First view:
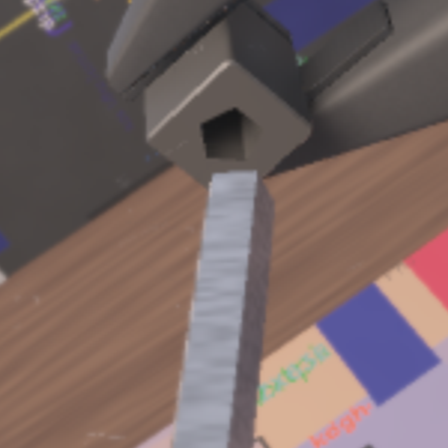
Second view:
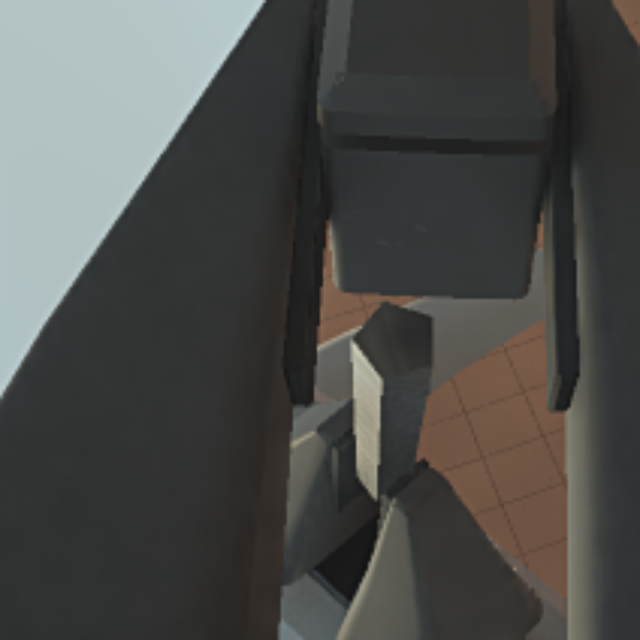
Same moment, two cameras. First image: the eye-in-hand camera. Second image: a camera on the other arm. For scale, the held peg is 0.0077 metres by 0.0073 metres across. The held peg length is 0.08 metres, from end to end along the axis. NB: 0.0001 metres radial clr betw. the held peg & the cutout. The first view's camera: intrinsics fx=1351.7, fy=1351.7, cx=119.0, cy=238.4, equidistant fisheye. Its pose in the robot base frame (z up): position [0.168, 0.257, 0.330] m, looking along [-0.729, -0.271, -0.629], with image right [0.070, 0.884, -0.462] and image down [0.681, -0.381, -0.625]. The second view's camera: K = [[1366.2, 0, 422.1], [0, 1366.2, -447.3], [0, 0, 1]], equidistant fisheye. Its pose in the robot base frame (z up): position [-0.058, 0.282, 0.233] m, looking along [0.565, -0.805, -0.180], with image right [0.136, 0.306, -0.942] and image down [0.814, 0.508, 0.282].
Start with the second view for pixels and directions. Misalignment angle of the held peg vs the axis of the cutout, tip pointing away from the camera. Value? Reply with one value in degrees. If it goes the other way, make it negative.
-10
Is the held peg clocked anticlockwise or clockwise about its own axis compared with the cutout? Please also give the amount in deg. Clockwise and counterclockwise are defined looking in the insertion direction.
Clockwise, 20 degrees
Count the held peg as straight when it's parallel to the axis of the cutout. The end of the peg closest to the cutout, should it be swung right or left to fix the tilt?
It should be swung left.
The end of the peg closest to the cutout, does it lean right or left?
It leans right.
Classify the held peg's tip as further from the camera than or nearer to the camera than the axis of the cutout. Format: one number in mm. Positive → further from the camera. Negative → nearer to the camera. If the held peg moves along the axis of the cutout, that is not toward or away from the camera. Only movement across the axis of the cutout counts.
-2.5
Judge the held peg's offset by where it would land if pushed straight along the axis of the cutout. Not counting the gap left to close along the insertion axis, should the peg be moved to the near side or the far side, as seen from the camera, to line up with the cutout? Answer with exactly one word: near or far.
far
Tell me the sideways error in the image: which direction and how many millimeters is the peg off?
Left, 3.2 mm
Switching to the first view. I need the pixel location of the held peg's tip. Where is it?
(239, 195)
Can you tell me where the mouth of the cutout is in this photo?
(230, 136)
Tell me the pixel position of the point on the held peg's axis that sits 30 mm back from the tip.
(214, 401)
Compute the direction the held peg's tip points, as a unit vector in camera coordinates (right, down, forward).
[0.14, -0.66, 0.74]
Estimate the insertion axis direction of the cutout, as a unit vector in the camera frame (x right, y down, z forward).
[0.00, -0.58, 0.81]
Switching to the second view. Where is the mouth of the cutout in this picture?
(435, 216)
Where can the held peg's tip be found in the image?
(396, 340)
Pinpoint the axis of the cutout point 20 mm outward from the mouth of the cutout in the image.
(432, 321)
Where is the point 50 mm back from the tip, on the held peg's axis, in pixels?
(388, 439)
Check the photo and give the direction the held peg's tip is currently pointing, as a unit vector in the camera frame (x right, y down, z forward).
[0.04, -0.74, -0.67]
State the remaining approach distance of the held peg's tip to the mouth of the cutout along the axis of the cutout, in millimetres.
19.0 mm
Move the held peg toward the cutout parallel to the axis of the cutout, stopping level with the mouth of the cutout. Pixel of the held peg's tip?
(394, 242)
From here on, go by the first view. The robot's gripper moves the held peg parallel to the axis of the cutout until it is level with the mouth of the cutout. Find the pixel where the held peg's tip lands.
(227, 107)
